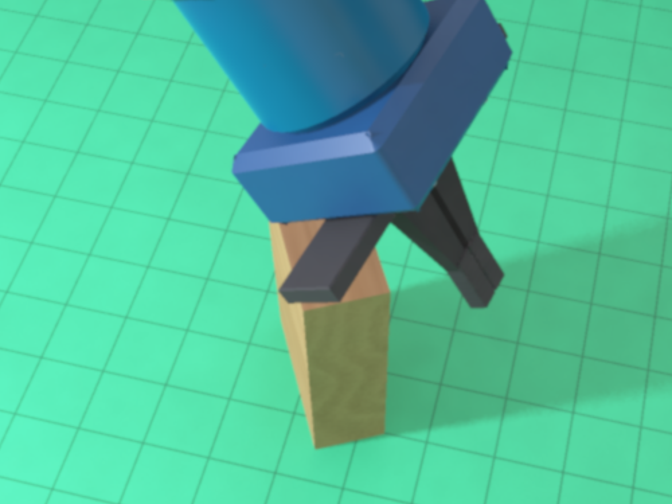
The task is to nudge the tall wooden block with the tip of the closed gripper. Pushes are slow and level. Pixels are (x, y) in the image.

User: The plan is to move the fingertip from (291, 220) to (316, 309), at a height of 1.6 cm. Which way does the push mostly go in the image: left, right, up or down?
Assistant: down

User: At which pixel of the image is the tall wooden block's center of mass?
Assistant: (327, 308)

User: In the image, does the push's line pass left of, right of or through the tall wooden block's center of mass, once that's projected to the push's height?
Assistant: Through it

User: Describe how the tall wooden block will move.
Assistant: It slides along with almost no turn.
